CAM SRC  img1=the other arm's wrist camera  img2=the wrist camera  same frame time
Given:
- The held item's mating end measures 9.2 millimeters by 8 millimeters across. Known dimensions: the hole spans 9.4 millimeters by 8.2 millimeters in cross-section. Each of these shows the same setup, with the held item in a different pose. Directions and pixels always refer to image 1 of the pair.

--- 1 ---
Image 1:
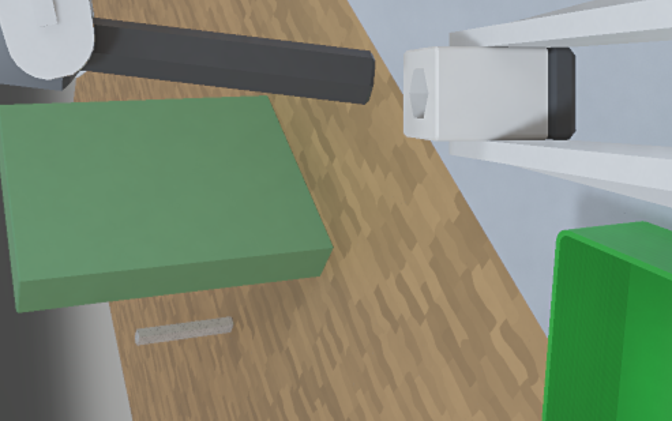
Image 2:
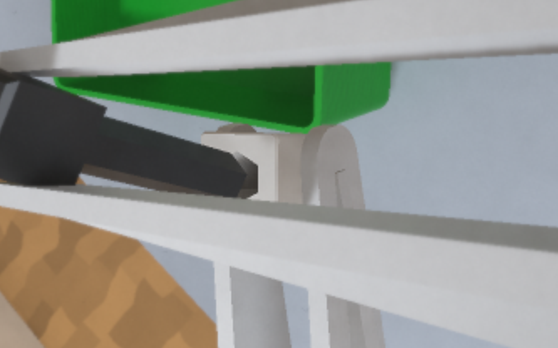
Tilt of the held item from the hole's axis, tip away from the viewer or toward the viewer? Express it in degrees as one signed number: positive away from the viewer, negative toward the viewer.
-8.3
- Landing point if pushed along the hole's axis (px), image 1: (418, 78)
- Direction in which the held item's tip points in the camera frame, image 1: [0.99, 0.12, 0.00]

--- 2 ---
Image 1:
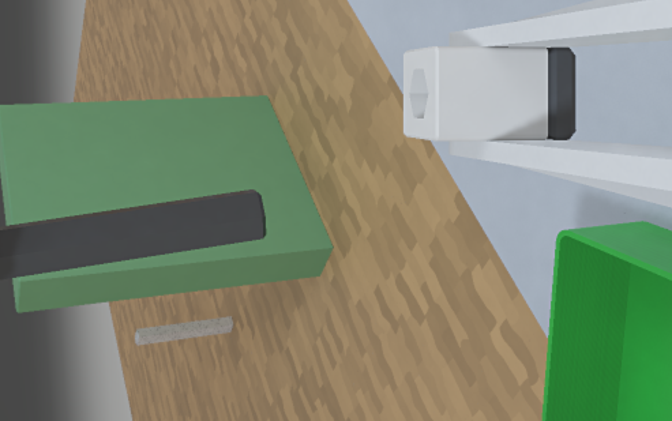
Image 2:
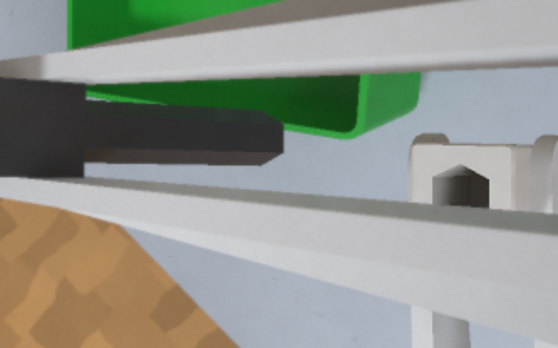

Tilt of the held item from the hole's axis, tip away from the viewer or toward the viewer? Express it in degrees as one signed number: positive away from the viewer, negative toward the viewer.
-1.2
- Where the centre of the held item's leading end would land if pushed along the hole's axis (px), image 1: (402, 210)
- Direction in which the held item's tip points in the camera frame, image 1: [0.98, -0.13, 0.13]

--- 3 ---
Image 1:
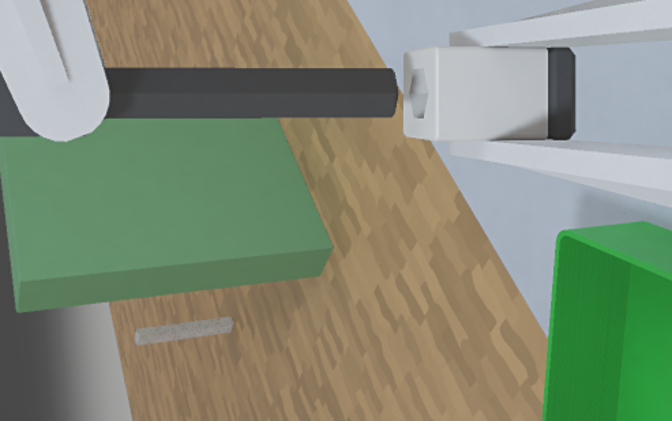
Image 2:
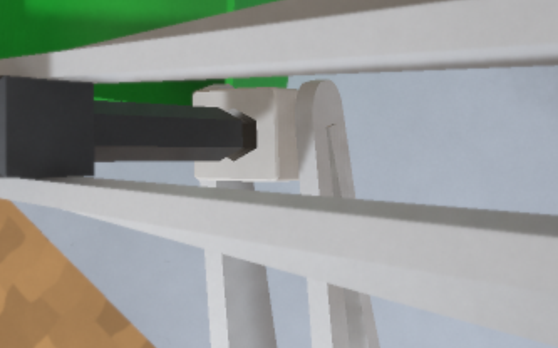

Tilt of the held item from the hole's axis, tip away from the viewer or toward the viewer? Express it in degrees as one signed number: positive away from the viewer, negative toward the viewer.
-0.2
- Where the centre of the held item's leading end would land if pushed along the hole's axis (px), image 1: (418, 93)
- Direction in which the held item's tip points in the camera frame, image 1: [0.99, 0.00, 0.14]

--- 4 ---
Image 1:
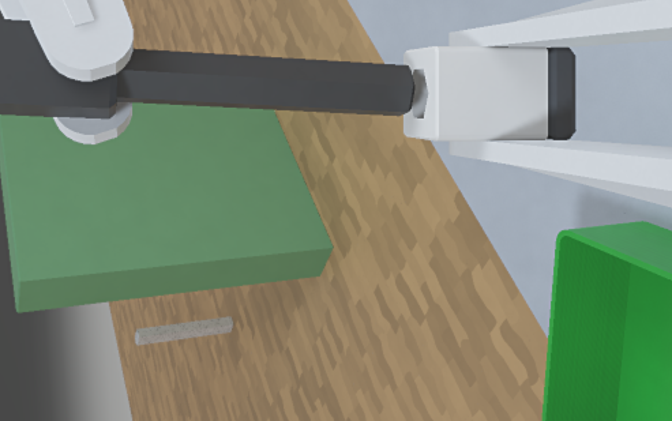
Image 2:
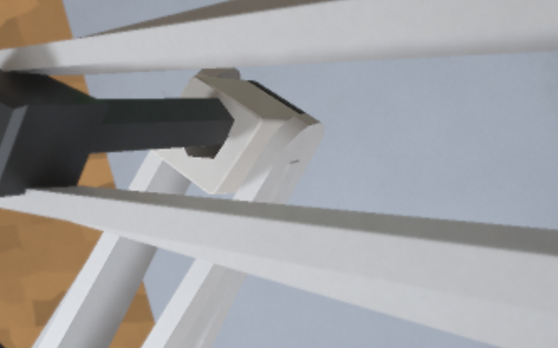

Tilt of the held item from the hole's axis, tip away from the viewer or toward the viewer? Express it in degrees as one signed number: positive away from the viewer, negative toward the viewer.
0.2
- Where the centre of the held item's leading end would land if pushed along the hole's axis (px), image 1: (412, 91)
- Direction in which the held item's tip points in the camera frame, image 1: [0.99, 0.05, 0.15]

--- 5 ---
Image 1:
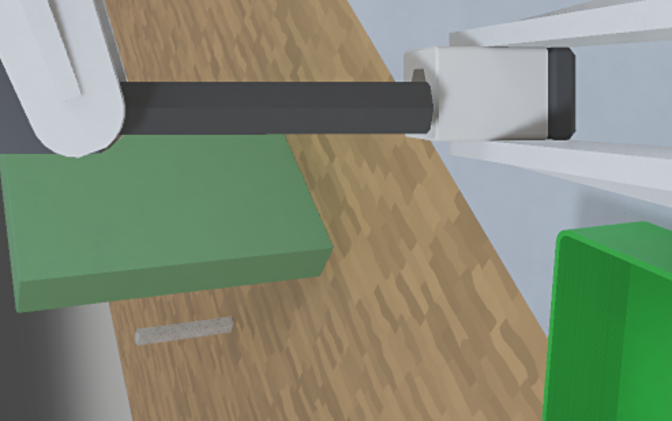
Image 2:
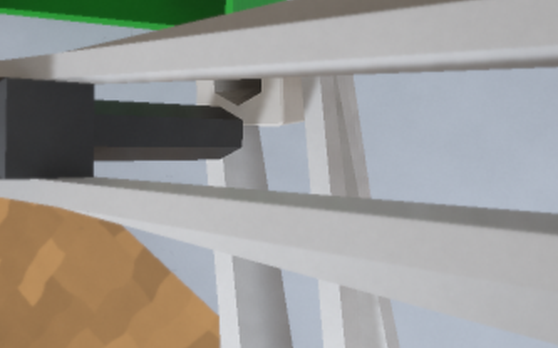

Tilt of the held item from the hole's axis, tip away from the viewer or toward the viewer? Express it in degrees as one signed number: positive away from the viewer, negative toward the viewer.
-5.3
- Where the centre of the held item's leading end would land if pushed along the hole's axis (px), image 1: (438, 107)
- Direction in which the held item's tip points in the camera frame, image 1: [1.00, 0.00, 0.05]
